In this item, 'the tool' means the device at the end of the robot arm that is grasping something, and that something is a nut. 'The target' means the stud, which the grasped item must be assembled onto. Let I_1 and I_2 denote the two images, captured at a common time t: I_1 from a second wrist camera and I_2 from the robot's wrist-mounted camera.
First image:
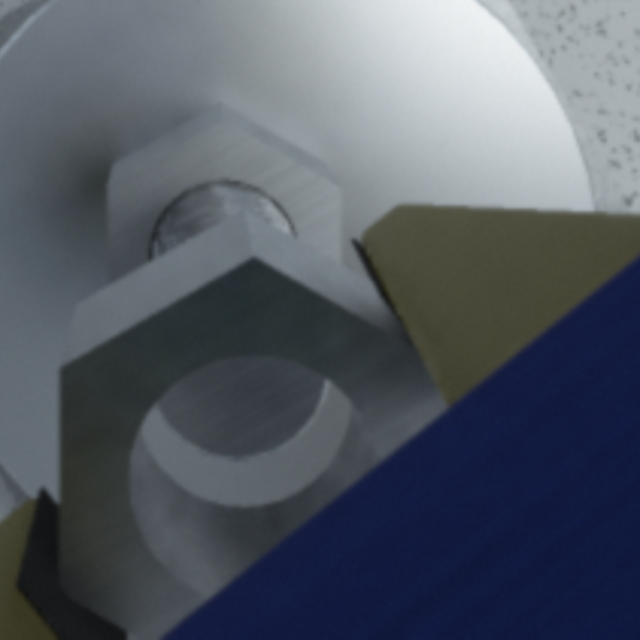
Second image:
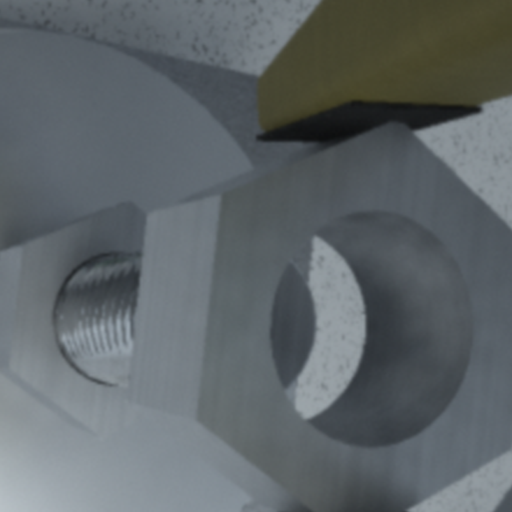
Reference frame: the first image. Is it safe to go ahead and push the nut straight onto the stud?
Yes. It's lined up and straight, so guide it straight on.
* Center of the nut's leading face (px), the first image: (243, 399)
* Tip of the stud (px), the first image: (238, 369)
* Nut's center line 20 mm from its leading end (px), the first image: (253, 478)
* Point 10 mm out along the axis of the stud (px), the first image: (241, 400)
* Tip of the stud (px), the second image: (243, 323)
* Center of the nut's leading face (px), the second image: (280, 326)
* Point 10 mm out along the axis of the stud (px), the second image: (280, 324)
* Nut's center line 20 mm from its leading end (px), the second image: (373, 329)
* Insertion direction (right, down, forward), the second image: [-0.33, -0.02, 0.94]
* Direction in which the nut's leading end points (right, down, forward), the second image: [-0.33, -0.02, 0.94]
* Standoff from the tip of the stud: 10.0 mm
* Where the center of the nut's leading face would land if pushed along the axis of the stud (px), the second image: (243, 324)
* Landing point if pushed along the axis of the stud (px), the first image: (239, 368)
